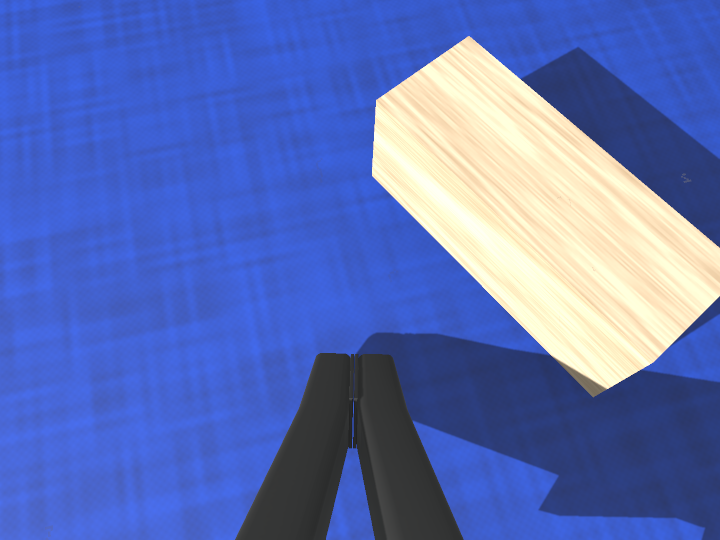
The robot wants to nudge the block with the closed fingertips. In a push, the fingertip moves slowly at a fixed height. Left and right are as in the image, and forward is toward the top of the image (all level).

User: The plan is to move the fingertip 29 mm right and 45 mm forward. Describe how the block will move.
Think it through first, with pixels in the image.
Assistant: The push goes from (354, 377) to (469, 202).
In the image, it goes mostly up.
The center of mass is at (530, 215). Projected to the push's height, it's at (520, 234).
The push's line passes left of the center of mass.
Pushing up, left of the center of mass, turns it clockwise.
Answer: It slides, and turns clockwise by about 25° (seen from above).

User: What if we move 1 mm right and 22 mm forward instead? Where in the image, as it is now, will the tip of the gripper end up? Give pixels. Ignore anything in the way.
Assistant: (357, 287)
